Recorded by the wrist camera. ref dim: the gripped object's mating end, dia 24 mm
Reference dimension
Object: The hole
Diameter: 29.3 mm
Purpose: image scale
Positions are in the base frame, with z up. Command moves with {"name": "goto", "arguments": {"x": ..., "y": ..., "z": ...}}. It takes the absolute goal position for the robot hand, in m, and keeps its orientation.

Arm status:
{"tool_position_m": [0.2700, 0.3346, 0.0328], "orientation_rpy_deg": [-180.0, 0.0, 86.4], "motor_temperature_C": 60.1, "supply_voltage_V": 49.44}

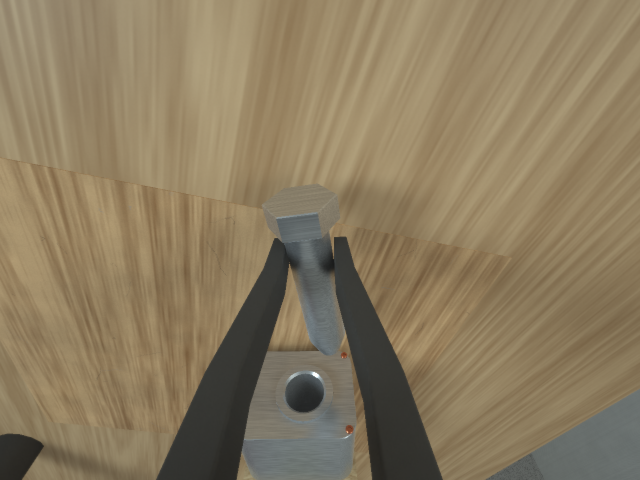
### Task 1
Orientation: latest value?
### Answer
[-180.0, 0.0, 86.4]

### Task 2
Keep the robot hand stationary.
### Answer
{"name": "goto", "arguments": {"x": 0.2700, "y": 0.3346, "z": 0.0328}}
